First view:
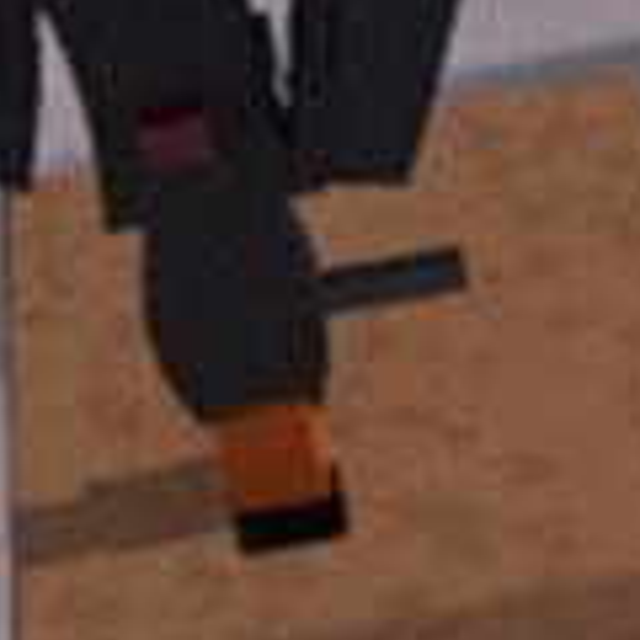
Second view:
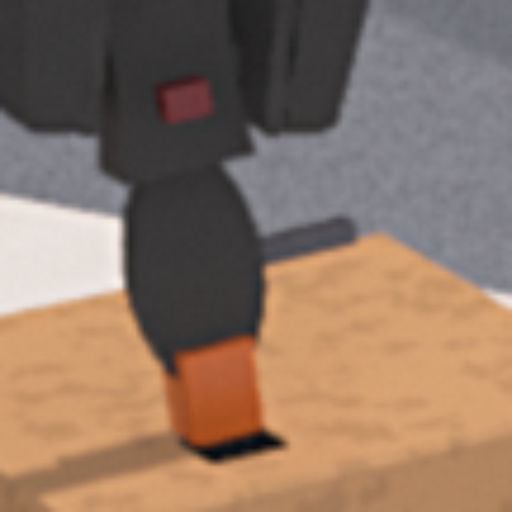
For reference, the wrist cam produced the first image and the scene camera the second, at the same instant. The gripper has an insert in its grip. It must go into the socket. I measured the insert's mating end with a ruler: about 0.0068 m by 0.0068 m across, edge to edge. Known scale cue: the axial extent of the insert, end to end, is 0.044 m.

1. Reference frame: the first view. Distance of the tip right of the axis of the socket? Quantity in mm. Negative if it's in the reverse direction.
-0.1
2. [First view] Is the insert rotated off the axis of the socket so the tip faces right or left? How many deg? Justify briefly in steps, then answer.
Tip at x=280, y=472
30 mm back along its center line: x=184, y=118
If it were straight, that would be at x=217, y=129
The difference has a component of 31.0 px left
At about 16.77 px/mm, that's 31.0 / 16.77 = 1.8 mm
Its top leans asin(1.8 / 30) = 3° that way, so its tip points right
So: 3° right
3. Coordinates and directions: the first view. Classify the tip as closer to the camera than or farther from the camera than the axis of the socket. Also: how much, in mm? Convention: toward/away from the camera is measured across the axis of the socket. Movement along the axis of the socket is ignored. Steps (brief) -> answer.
The first view: tip at x=280, y=472, socket at x=288, y=505
The second view: tip at x=217, y=428, socket at x=233, y=442
Let g be the gap along the axis, d the offset away from the first view's camera, and s the offset to the right in the first view
s ≈ -0.1 mm
In the first view it looks 2.4 mm out along the axis: 0.67 g + 0.74 d = 2.4
In the second view it looks 1.4 mm out along the axis: 0.93 g + 0.33 d + 0.15 s = 1.4
Solving: g = 0.5 mm, d = 2.7 mm
So: 2.7 mm farther
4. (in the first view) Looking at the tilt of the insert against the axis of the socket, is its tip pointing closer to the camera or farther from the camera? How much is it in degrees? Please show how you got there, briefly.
If it were straight, the insert would be seen about 43° from end-on
It's seen about 47° from end-on
Its top leans 47 - 43 = 4° farther from the camera, so its tip points closer to the camera
So: 4° closer
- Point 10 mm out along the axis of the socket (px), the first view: x=270, y=405
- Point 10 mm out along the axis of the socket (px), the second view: x=226, y=337
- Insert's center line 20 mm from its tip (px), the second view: x=185, y=216
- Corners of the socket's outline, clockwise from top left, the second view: x=174, y=439, x=253, y=420, x=292, y=446, x=211, y=465
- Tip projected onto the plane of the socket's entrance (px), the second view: x=218, y=434
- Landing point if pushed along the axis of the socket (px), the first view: x=281, y=477
